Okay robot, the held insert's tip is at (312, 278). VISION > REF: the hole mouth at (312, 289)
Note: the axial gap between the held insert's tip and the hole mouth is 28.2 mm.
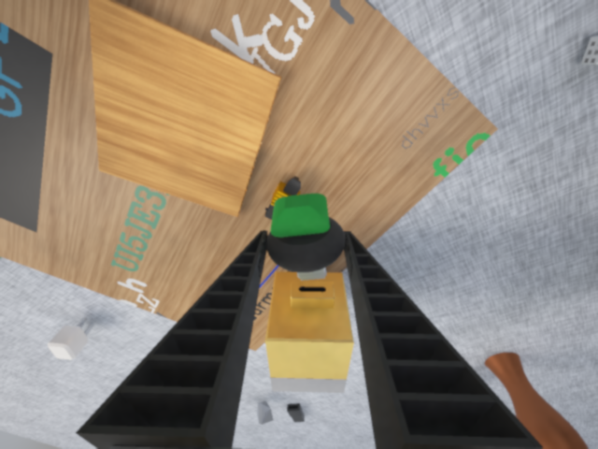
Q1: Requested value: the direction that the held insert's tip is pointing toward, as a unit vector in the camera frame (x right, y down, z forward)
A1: [0.16, 0.75, 0.64]

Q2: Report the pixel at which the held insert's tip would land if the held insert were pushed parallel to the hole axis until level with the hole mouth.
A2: (311, 305)

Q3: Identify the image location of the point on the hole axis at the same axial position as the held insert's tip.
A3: (313, 262)

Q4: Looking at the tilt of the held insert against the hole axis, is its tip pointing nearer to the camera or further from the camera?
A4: Further

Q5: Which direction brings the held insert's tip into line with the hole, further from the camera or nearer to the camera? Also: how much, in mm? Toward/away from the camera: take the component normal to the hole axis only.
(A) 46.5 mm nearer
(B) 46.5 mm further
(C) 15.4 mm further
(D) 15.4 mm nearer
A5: C

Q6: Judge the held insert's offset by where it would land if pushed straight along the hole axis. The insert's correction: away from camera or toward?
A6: Away from the camera.

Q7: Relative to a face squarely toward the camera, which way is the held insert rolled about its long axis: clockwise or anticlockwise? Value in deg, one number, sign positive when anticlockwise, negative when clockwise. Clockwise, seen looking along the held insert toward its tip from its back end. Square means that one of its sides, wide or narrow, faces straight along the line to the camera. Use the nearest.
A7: -8

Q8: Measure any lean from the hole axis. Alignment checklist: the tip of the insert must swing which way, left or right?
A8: left
